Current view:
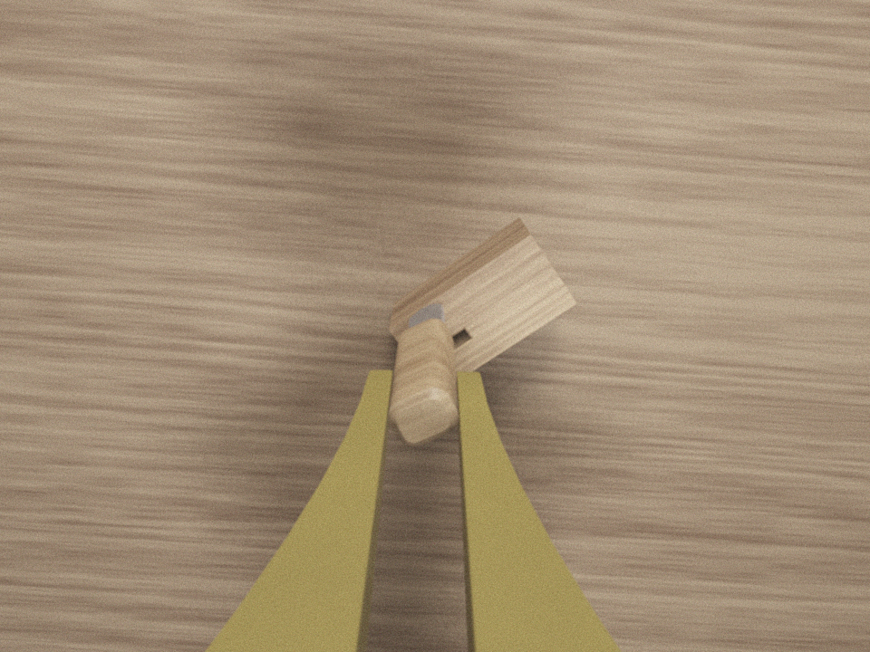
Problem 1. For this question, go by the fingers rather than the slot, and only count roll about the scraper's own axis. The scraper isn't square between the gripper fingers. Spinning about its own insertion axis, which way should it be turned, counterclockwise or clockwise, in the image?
clockwise

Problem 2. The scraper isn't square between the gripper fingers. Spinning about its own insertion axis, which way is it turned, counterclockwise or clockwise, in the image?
counterclockwise

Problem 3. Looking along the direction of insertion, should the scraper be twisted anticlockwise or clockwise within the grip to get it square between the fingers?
clockwise

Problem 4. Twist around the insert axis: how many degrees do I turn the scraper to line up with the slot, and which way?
9°, counterclockwise

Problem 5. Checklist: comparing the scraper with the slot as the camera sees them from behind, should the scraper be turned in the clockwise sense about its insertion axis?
No

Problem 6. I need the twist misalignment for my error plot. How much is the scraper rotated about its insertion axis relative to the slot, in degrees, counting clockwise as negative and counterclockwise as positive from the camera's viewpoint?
-9°

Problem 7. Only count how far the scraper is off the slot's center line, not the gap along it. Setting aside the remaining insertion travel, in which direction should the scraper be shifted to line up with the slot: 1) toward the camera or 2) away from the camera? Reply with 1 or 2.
2

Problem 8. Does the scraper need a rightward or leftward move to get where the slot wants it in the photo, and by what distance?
Rightward, 8.4 mm

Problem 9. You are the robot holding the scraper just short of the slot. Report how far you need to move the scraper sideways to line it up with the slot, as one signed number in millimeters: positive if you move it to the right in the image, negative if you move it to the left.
+8.4 mm
